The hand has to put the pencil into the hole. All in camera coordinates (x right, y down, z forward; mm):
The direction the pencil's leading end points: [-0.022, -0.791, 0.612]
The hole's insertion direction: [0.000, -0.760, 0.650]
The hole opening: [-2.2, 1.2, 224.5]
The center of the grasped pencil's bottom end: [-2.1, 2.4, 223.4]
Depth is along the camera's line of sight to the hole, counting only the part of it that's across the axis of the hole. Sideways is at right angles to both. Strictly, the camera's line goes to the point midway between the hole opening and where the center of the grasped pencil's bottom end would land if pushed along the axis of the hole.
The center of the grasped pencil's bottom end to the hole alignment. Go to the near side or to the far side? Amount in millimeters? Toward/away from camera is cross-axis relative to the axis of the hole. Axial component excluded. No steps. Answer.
0 mm
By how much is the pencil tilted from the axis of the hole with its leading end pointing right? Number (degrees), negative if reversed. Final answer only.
-1
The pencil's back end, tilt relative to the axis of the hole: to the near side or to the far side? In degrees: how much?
3° to the far side
